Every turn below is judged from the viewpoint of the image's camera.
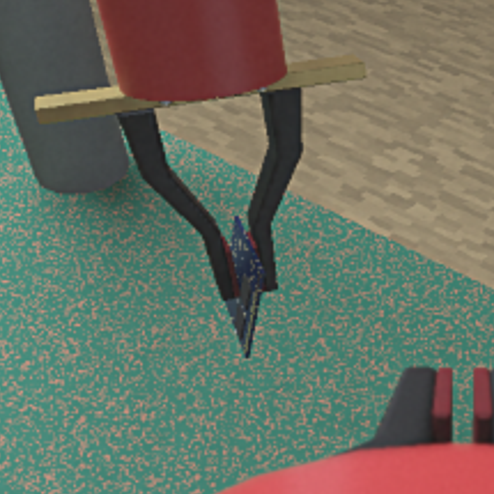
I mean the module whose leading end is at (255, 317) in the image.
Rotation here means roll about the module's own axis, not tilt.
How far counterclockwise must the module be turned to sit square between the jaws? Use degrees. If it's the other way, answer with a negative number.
20
